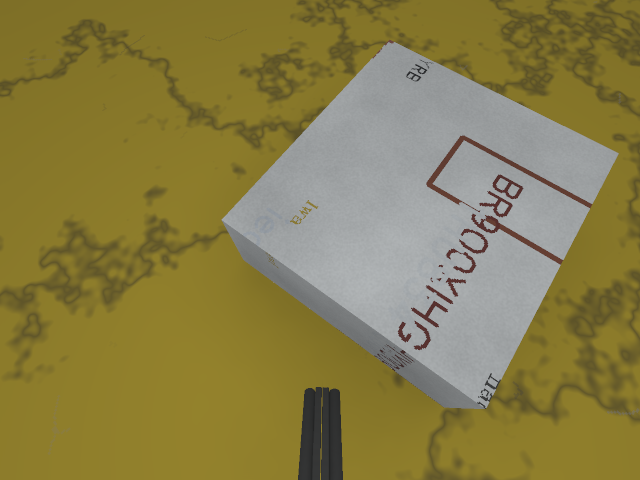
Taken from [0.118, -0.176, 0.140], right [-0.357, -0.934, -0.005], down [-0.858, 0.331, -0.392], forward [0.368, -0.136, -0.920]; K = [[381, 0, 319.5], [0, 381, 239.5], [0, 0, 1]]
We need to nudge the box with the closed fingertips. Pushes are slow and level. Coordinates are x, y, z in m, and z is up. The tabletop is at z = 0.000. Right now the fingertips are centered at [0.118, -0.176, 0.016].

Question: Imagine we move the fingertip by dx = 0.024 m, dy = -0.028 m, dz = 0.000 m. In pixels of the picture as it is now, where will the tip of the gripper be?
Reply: [375, 298]

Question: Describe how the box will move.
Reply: It slides along with almost no turn.

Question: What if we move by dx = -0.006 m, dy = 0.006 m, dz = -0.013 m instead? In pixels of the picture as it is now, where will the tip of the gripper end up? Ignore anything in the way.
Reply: [312, 430]
